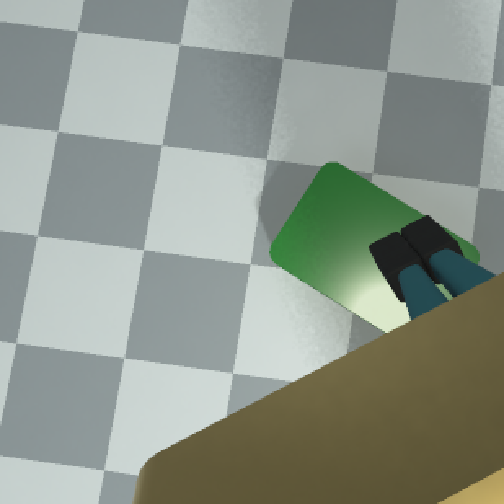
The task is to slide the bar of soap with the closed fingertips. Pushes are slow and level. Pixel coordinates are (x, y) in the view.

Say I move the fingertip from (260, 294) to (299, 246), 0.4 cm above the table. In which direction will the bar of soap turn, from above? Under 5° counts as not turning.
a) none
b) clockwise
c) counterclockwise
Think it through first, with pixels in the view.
In the view, it goes mostly up.
The center of mass is at (375, 257).
The push's line passes left of the center of mass.
Pushing up, left of the center of mass, turns it clockwise.
Answer: b
